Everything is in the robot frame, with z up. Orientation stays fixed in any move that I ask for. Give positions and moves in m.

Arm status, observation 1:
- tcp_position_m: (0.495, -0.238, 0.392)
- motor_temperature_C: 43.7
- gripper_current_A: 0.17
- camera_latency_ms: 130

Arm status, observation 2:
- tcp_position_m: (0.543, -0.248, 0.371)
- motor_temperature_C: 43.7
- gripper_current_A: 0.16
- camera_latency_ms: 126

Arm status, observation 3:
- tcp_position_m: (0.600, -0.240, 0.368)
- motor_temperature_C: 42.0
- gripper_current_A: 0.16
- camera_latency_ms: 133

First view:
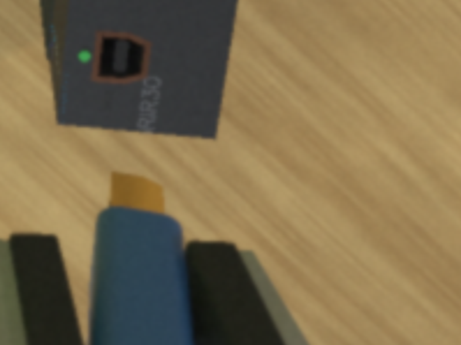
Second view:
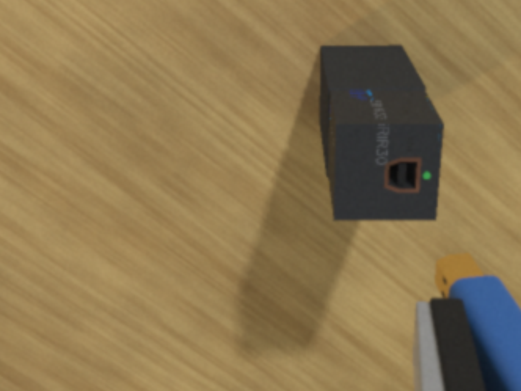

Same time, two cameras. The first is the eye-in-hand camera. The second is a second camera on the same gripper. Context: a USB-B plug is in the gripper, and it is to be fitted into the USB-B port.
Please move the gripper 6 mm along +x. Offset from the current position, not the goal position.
(0.006, 0.000, 0.000)
